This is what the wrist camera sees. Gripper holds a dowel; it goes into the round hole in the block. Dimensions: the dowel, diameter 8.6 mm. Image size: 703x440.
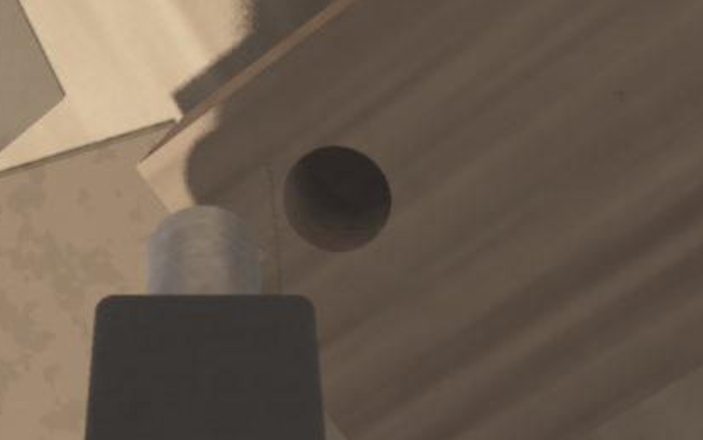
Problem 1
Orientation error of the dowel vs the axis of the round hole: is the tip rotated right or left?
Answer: left
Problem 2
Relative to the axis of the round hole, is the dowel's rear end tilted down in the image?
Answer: yes
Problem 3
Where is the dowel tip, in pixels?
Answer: (203, 255)
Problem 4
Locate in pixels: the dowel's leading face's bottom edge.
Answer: (203, 302)
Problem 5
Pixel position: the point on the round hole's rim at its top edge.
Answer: (338, 145)
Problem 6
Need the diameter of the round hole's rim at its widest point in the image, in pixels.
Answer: 110 px
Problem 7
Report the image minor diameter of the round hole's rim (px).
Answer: 104 px
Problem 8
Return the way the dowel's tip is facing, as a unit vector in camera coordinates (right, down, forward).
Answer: [0.00, -0.62, 0.79]
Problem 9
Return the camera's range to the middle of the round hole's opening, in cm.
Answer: 16.1 cm
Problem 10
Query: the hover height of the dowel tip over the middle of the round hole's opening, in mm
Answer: 15.3 mm
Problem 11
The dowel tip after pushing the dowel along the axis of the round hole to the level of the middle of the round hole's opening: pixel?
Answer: (245, 197)
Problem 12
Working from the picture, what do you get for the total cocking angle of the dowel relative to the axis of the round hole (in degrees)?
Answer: 18 degrees
